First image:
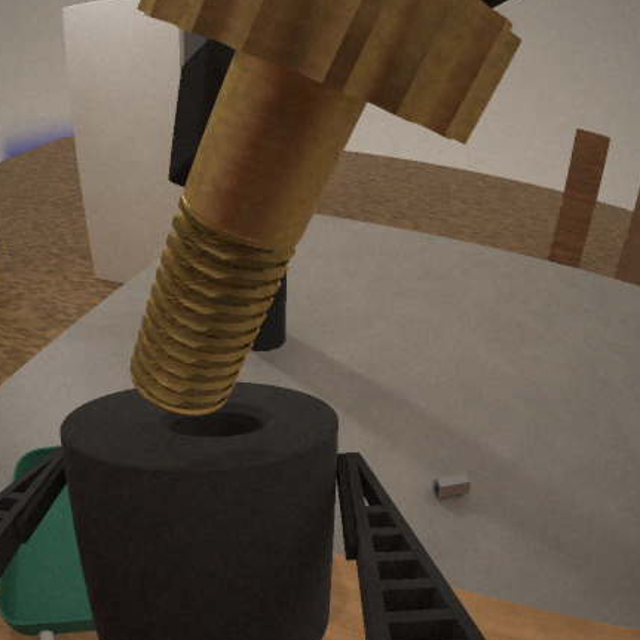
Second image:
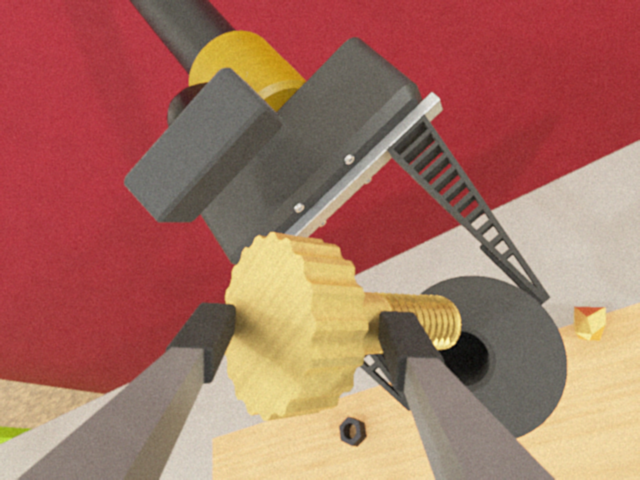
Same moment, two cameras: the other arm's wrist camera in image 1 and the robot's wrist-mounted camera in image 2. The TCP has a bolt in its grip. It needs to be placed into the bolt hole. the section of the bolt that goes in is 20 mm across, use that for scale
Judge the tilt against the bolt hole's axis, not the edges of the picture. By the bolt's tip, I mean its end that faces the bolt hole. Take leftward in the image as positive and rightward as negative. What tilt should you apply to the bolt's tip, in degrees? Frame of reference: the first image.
-17.9°

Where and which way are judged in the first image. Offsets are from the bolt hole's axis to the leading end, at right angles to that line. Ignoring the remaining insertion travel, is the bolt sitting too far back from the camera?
No.

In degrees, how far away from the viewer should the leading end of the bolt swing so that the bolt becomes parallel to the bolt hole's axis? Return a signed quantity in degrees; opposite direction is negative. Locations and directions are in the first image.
-28.1

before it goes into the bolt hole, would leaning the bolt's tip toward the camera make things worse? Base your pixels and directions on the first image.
no
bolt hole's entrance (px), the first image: x=216, y=417
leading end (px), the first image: x=179, y=380
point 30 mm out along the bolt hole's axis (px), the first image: x=213, y=279
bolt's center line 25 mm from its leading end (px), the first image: x=221, y=268
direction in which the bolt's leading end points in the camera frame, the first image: [-0.38, 0.73, 0.57]
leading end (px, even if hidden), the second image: x=439, y=322
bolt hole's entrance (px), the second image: x=460, y=358
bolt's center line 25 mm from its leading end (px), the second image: x=392, y=322
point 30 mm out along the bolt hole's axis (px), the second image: x=458, y=372
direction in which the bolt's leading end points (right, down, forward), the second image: [0.80, 0.12, 0.59]
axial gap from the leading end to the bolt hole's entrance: 12.0 mm
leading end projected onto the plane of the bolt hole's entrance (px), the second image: x=441, y=320
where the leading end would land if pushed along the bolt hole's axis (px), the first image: x=182, y=441
